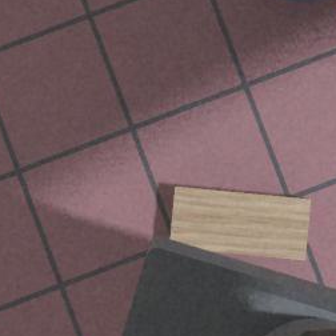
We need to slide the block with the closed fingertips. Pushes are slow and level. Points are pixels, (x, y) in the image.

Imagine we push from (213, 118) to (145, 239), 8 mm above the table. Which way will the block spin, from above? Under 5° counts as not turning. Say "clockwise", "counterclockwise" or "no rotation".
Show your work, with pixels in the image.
In the image, it goes mostly down.
The center of mass is at (239, 222).
The push's line passes left of the center of mass.
Pushing down, left of the center of mass, turns it counterclockwise.
Answer: counterclockwise
